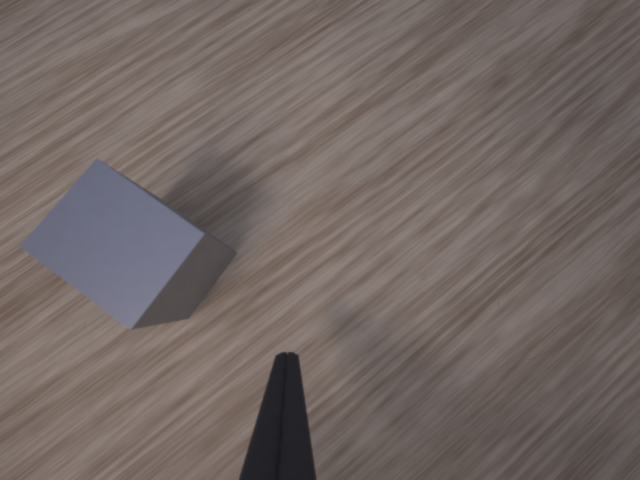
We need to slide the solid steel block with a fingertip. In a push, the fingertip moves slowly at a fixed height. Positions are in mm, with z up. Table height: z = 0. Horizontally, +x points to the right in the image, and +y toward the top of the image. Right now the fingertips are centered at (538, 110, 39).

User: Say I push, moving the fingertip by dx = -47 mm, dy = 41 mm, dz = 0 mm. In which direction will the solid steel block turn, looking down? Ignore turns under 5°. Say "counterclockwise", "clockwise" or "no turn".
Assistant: counterclockwise
